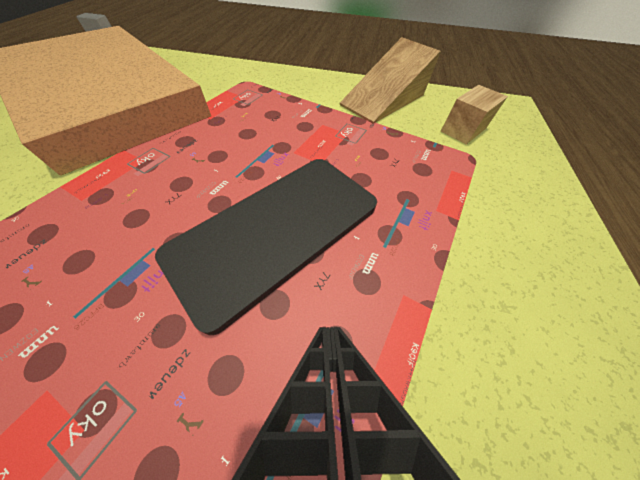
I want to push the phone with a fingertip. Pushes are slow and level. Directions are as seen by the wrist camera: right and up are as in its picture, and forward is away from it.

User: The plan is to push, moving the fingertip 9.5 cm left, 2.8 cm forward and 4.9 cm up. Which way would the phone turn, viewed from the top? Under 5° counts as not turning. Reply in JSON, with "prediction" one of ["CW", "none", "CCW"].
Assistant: {"prediction": "CW"}

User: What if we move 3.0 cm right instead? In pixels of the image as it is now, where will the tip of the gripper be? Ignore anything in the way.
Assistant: [378, 333]

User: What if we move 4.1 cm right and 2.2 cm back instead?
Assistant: [412, 350]

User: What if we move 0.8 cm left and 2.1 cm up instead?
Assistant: [316, 298]

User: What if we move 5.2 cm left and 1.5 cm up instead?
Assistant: [243, 308]
